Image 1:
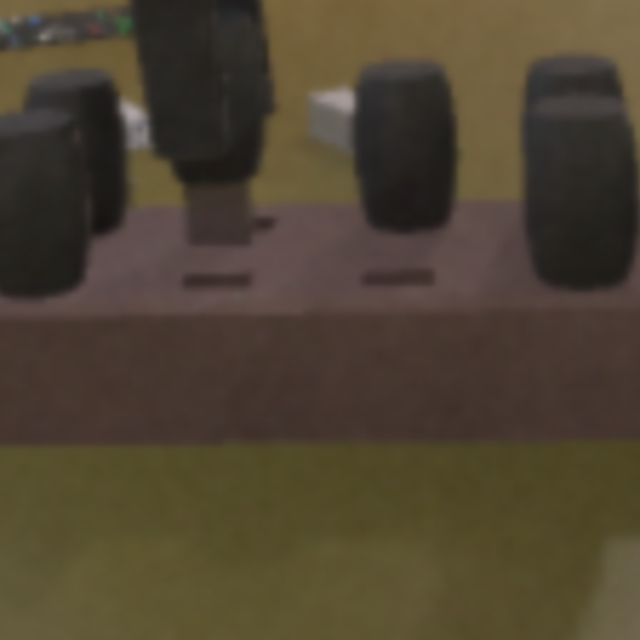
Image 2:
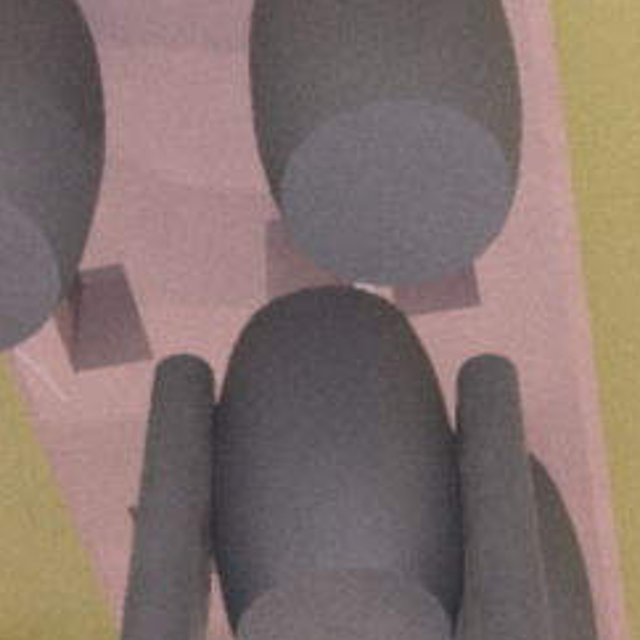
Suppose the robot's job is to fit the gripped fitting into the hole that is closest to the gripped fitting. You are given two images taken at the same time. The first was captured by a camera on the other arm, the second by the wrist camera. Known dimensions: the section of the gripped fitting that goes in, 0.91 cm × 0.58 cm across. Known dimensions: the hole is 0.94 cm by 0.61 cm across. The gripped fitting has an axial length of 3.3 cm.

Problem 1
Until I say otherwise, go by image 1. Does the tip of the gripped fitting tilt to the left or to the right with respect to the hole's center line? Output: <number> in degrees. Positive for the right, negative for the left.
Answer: 0

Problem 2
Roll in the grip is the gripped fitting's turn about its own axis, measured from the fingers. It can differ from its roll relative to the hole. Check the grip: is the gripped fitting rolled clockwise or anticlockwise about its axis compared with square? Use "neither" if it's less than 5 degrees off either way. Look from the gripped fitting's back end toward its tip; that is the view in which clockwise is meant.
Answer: Anticlockwise

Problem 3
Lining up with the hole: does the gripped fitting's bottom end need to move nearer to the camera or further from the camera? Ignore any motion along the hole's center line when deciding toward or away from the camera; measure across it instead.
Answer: Further

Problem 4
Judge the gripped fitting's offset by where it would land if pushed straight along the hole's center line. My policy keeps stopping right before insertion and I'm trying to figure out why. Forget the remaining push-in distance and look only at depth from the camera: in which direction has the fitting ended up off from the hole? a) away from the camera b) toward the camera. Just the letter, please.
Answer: b

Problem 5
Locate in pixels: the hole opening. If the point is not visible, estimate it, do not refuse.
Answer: (244, 223)

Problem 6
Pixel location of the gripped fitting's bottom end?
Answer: (221, 239)

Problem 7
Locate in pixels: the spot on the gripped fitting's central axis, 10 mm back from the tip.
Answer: (217, 172)

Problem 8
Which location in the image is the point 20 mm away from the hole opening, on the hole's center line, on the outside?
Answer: (235, 92)

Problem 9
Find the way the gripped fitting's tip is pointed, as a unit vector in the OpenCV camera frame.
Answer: [0.05, 0.98, 0.18]

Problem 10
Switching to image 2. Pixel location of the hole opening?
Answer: (429, 263)

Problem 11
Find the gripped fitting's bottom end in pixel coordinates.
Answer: (322, 258)

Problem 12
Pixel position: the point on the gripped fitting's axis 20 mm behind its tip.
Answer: (334, 471)

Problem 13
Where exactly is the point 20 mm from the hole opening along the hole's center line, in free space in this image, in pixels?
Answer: (457, 474)

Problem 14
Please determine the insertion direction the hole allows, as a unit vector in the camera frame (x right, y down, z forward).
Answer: [-0.04, -0.63, 0.77]

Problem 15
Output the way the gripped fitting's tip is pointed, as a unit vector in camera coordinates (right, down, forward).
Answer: [-0.04, -0.63, 0.77]

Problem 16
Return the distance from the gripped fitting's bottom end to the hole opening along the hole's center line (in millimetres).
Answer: 0.2

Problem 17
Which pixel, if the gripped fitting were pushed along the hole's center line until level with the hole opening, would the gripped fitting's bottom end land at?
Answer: (322, 257)

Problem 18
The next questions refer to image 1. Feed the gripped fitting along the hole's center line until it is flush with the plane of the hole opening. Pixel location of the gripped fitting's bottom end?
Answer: (221, 240)

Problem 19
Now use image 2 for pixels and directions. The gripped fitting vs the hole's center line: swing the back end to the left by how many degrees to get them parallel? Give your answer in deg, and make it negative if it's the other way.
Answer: 0
